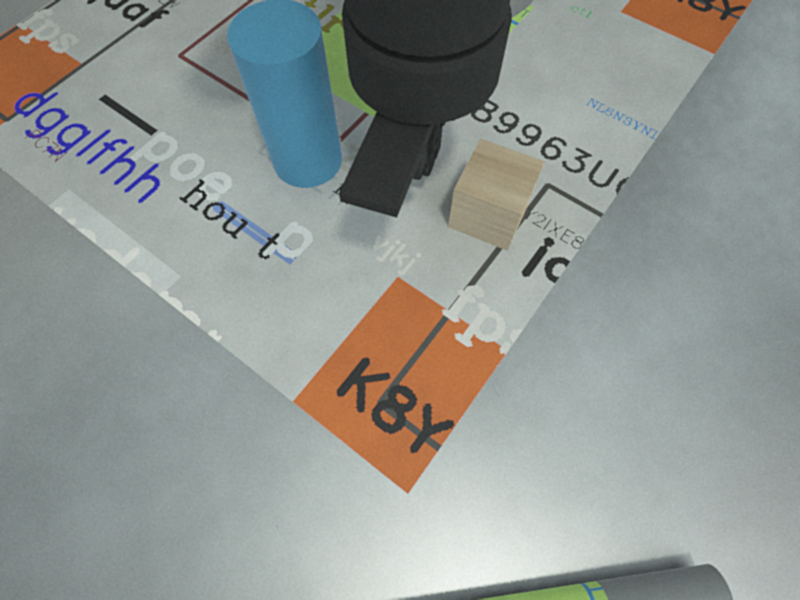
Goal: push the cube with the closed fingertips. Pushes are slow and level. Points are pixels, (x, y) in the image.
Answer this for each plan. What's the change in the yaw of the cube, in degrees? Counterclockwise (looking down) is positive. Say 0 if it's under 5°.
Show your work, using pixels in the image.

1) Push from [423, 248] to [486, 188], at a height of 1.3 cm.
Center of mass: [494, 195]
Looking along the push, its line passes 0.6 cm left of the center of mass.
Pushing on the left turns it clockwise.
Answer: -78
